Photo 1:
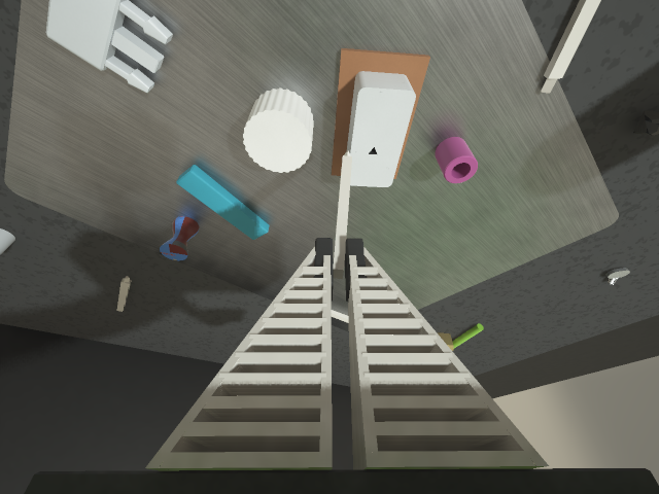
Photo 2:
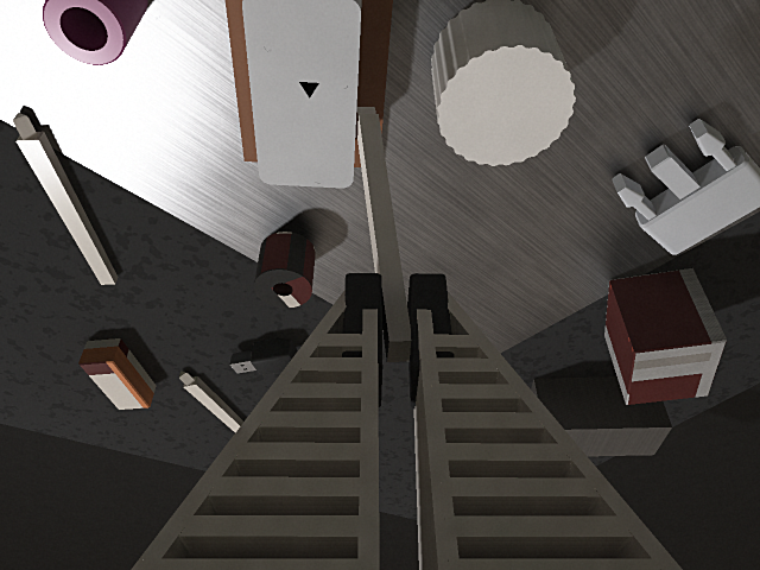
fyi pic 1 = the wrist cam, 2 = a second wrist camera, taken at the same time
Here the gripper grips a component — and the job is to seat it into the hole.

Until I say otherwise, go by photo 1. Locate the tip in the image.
(347, 153)

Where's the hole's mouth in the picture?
(373, 151)

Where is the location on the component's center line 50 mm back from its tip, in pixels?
(342, 218)

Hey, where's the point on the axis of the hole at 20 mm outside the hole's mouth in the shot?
(377, 172)

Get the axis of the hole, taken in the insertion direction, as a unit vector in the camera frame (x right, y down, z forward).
[-0.01, -0.75, 0.67]

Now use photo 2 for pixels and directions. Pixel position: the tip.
(365, 110)

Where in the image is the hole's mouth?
(309, 87)

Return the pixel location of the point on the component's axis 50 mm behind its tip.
(383, 238)

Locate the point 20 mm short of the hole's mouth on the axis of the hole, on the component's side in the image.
(303, 130)

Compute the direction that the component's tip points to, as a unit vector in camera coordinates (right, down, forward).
[-0.09, -0.73, 0.68]

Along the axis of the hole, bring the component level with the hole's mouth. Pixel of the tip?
(365, 96)

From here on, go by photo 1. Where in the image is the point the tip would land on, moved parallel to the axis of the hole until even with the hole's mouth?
(346, 147)

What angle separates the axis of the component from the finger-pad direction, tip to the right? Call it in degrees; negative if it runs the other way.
5

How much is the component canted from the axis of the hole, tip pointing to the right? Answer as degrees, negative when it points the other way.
5

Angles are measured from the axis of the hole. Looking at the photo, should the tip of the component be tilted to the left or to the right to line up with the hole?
To the left.

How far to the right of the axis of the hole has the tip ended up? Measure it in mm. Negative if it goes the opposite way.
-14.3

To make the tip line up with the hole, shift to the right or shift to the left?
Right

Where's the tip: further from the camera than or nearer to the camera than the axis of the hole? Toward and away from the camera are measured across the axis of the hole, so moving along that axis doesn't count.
Nearer

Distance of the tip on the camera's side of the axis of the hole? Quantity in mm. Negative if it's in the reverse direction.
5.6
